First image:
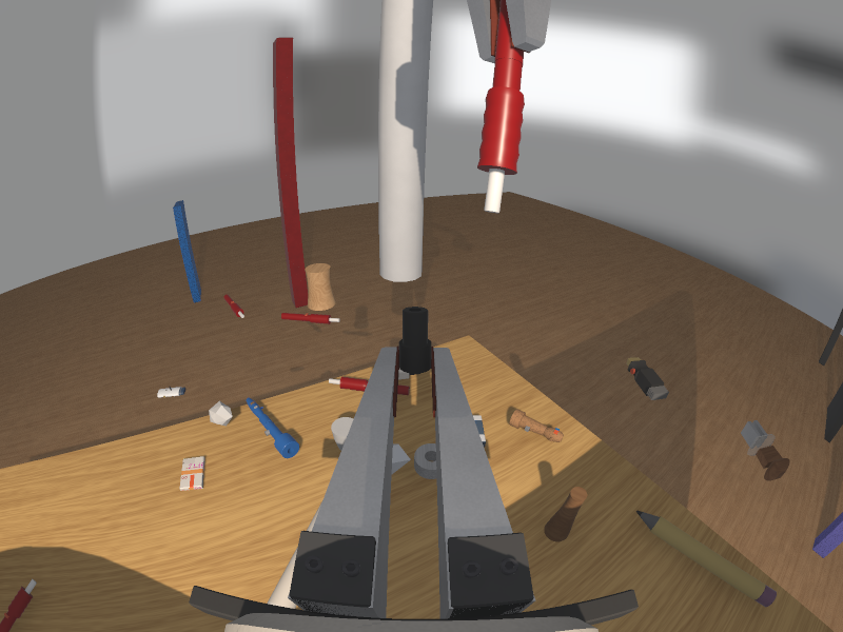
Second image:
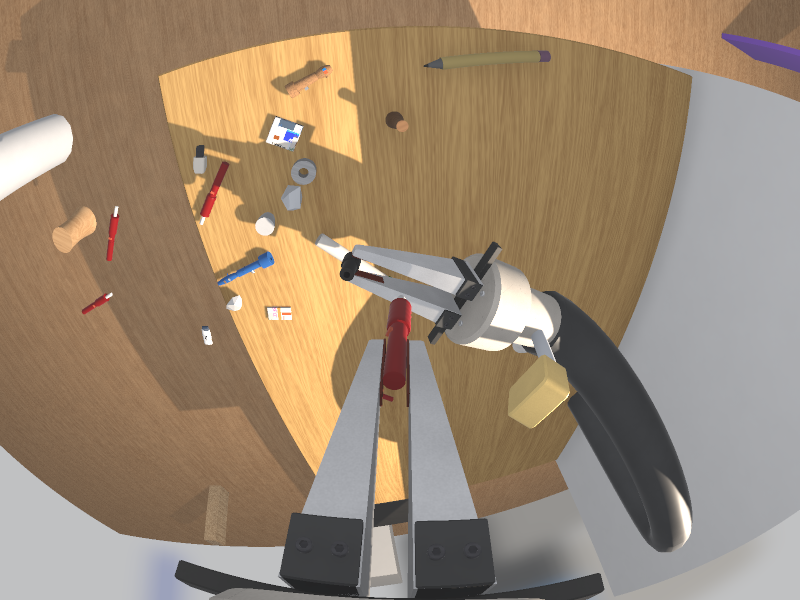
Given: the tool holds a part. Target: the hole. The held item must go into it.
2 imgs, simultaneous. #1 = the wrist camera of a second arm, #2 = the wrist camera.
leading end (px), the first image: (491, 211)
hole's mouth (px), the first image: (415, 309)
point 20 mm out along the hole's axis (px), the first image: (415, 259)
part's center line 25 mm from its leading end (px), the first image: (501, 131)
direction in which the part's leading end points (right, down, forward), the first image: [-0.13, 0.97, 0.22]
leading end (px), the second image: (401, 298)
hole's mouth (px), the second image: (346, 274)
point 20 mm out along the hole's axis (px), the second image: (341, 289)
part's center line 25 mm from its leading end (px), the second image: (399, 317)
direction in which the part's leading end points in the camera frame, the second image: [0.04, -0.40, 0.92]
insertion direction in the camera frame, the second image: [0.04, -0.52, 0.85]
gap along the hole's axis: 39 mm
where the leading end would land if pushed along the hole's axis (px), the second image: (403, 268)
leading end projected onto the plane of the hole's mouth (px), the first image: (486, 337)
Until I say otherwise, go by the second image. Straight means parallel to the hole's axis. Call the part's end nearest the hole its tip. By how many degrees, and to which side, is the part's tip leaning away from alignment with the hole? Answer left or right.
2 degrees, right
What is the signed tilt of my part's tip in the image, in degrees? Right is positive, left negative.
2°
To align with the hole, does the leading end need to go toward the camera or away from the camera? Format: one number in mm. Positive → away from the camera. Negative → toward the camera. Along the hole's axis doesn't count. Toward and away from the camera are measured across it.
15
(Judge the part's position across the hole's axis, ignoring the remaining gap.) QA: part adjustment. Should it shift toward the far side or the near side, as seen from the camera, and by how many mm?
Far side, 15 mm
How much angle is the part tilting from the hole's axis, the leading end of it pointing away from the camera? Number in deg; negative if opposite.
8
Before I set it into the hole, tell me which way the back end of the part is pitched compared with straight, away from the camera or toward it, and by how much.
Toward the camera by 8°
